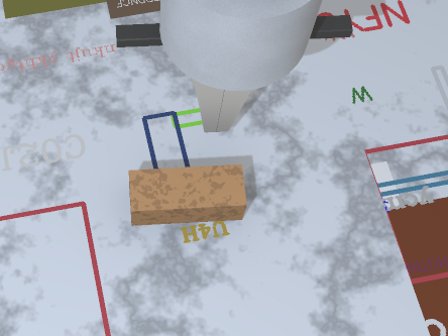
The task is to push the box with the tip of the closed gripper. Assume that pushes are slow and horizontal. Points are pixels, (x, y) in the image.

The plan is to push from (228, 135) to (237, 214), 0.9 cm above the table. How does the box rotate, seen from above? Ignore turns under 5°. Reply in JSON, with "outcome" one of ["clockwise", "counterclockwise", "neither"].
{"outcome": "clockwise"}
